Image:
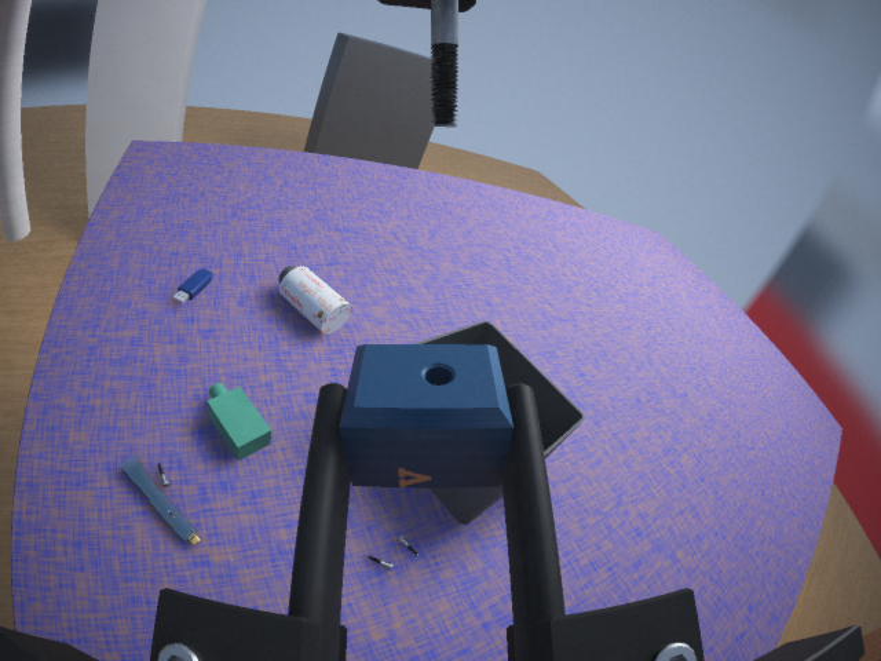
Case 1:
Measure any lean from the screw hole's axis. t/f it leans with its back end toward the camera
false
